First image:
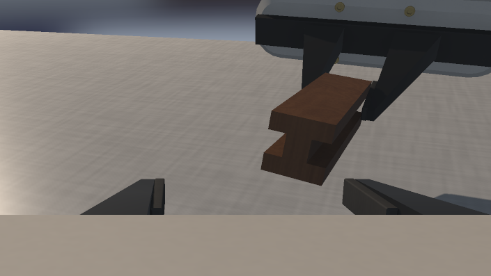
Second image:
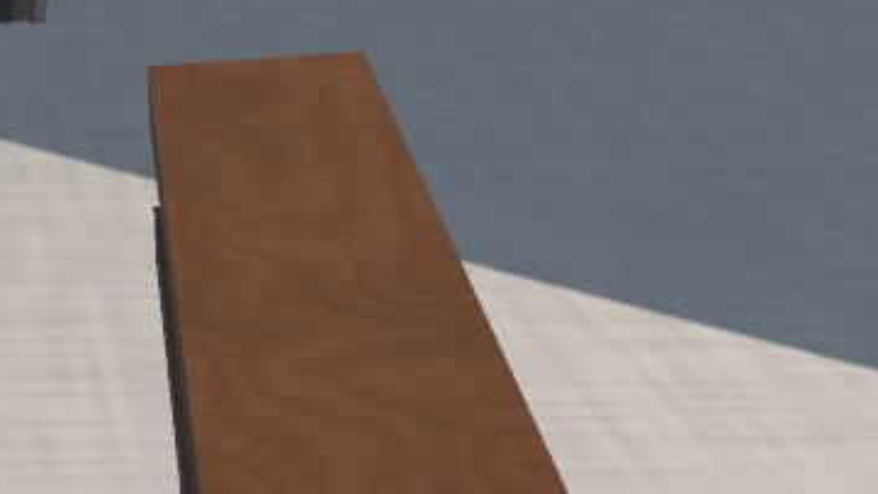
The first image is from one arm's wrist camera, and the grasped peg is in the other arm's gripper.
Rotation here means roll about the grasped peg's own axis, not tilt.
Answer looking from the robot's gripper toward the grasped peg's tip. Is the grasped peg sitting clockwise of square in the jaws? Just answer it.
no

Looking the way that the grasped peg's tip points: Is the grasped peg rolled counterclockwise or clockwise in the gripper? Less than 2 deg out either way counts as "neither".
counterclockwise

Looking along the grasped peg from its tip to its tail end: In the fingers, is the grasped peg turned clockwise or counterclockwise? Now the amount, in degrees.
clockwise, 4 deg

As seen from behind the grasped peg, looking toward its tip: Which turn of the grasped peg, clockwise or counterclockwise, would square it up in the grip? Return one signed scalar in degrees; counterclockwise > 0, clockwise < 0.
-4
